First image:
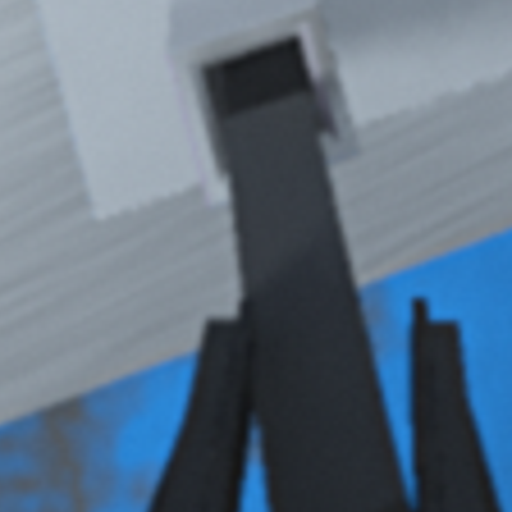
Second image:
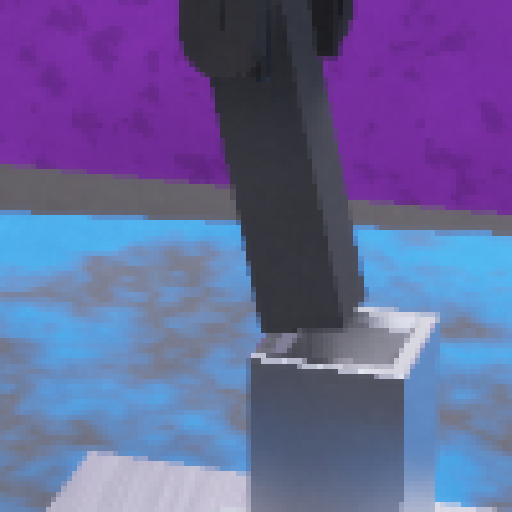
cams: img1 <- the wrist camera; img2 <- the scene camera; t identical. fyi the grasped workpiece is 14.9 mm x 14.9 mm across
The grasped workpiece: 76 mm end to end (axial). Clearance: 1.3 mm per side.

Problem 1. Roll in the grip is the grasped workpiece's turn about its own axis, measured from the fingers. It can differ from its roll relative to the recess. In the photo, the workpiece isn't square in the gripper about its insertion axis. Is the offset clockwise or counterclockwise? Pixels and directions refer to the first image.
Counterclockwise
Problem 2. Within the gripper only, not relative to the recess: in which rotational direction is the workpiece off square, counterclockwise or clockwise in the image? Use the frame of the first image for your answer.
Counterclockwise
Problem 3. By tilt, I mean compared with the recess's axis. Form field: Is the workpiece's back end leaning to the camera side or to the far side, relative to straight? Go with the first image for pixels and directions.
The back end leans 11° to the far side.
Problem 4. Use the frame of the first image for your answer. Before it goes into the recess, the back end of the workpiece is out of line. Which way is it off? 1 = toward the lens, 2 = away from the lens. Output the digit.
2
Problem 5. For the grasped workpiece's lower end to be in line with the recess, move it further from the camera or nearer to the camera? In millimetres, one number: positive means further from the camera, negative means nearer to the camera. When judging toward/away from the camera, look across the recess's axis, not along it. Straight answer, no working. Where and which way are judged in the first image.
-5.5
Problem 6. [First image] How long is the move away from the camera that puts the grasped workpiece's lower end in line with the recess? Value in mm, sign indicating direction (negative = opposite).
-5.5
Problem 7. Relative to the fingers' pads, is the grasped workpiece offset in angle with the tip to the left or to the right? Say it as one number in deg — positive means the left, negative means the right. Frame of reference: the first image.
+11
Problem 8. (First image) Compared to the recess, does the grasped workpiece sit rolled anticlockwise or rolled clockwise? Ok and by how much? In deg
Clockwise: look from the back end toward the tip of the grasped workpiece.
clockwise, 1 degree
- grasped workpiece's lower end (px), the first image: (275, 144)
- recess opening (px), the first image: (264, 104)
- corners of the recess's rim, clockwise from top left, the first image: (200, 71), (300, 36), (328, 136), (228, 172)
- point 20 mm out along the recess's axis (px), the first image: (271, 156)
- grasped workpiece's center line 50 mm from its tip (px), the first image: (319, 384)
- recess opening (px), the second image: (345, 335)
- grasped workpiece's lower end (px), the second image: (314, 314)
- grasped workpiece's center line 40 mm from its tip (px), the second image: (271, 99)
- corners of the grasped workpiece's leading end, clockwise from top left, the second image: (284, 300), (366, 296), (344, 329), (261, 333)
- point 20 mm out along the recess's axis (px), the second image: (346, 229)
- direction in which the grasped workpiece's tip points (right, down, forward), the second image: [0.23, 0.95, 0.23]
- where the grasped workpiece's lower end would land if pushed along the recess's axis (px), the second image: (314, 331)
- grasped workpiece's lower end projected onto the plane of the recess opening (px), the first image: (274, 135)
